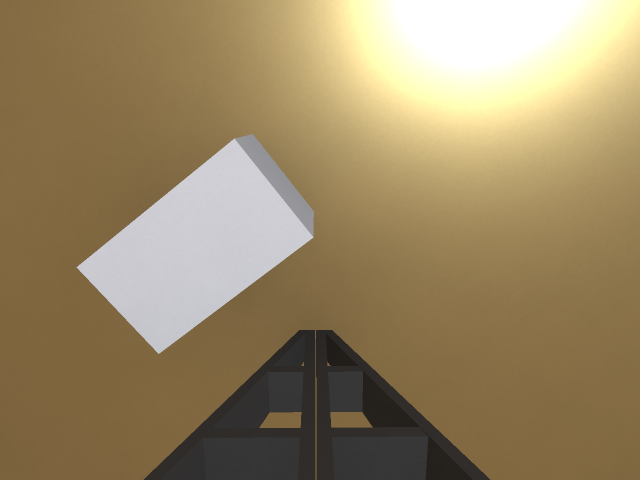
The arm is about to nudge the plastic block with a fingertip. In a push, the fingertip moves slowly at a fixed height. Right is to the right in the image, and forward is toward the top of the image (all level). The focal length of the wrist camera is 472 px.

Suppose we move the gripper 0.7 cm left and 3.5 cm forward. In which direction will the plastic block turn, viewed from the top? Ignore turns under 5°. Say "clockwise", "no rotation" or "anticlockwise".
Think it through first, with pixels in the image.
The push goes from [315, 342] to [282, 197].
In the image, it goes mostly up.
The center of mass is at [209, 236]. Projected to the push's height, it's at [217, 227].
The push's line passes right of the center of mass.
Pushing up, right of the center of mass, turns it counterclockwise.
Answer: anticlockwise

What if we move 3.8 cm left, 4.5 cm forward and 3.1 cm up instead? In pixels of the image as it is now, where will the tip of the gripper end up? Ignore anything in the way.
[60, 161]

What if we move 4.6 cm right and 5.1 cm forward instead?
[532, 122]
